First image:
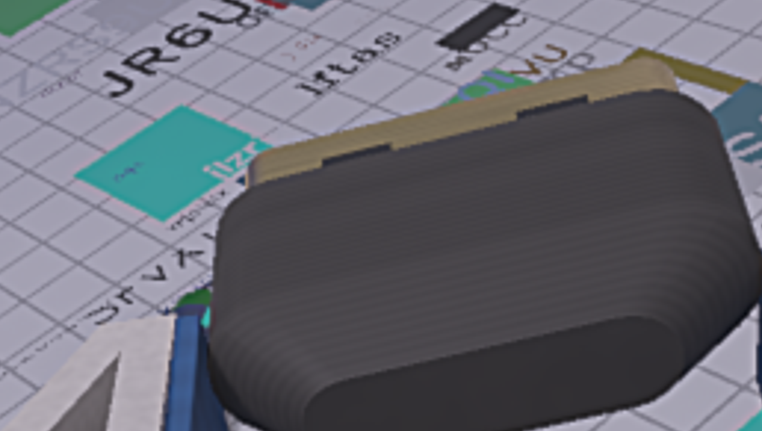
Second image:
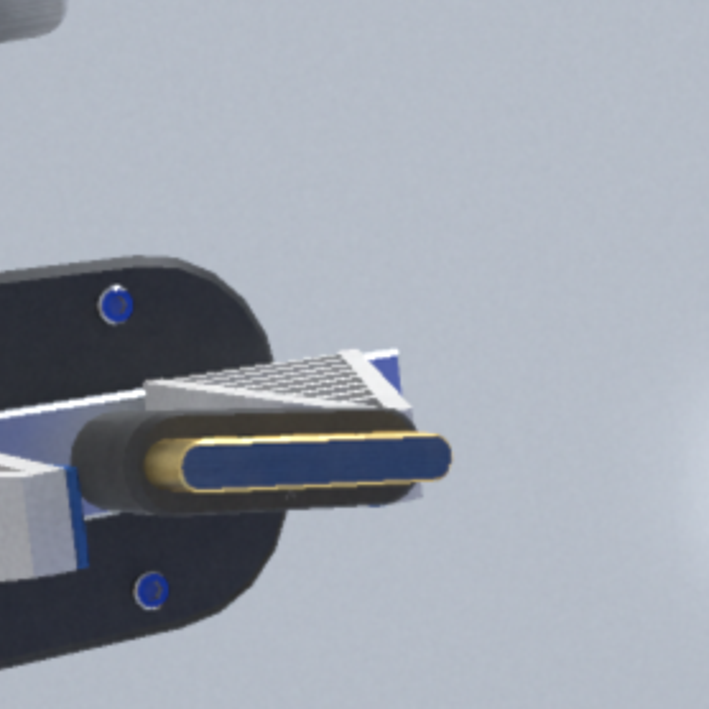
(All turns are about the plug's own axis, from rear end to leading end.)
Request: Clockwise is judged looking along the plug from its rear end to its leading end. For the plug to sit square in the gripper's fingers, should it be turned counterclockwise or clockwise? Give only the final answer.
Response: Clockwise
